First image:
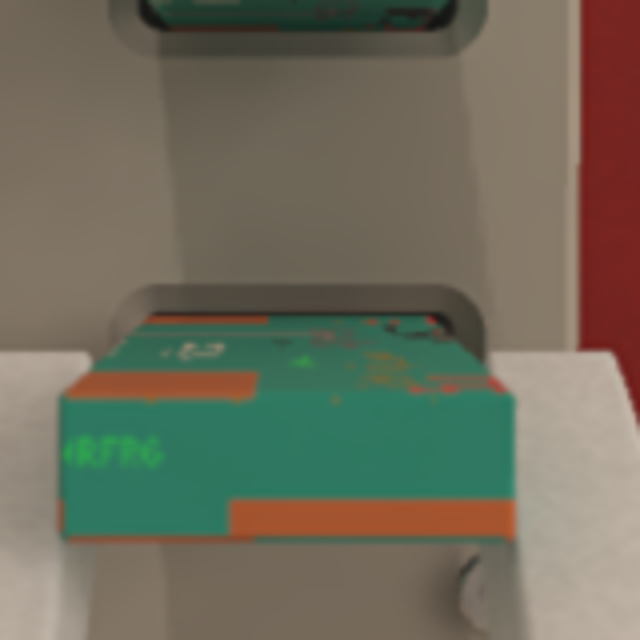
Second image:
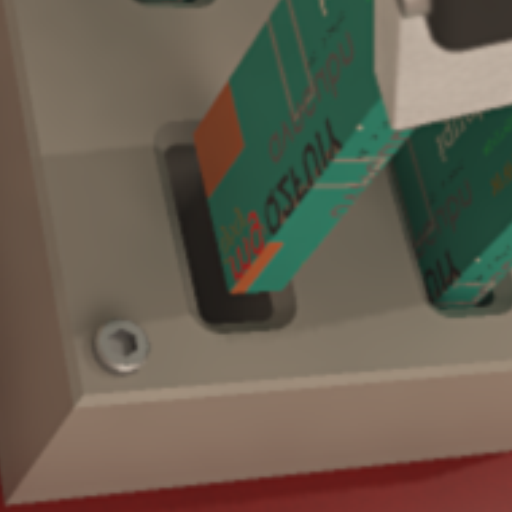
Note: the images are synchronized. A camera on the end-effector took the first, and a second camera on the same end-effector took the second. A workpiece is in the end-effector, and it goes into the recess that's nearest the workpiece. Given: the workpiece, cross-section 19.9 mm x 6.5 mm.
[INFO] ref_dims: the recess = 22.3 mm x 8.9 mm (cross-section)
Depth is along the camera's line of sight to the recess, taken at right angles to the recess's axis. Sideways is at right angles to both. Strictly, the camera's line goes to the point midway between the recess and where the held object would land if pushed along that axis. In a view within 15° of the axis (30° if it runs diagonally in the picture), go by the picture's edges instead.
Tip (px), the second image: [236, 210]
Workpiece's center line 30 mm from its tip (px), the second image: [340, 67]
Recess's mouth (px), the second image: [224, 222]
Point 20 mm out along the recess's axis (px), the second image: [289, 132]
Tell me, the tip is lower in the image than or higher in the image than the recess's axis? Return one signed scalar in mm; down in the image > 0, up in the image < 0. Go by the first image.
-1.0
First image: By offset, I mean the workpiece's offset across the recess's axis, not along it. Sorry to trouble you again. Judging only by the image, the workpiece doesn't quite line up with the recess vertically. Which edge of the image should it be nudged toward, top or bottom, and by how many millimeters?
Bottom, 1.0 mm
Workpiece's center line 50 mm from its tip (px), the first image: [288, 425]
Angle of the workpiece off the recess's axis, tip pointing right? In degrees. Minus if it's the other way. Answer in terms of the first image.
0
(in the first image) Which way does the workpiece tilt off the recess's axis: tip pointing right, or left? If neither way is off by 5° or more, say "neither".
neither
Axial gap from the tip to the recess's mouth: 1.6 mm
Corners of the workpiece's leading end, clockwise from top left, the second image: [191, 133], [244, 132], [283, 291], [228, 294]
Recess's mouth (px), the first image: [297, 376]
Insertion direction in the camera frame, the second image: [-0.38, 0.56, 0.73]
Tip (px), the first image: [289, 363]
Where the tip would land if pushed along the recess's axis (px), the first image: [289, 361]
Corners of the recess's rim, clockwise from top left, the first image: [137, 312], [457, 312], [456, 440], [138, 440]
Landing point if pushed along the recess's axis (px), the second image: [231, 217]
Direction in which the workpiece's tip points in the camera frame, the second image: [-0.38, 0.56, 0.73]
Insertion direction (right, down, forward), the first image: [0.00, -0.10, 0.99]
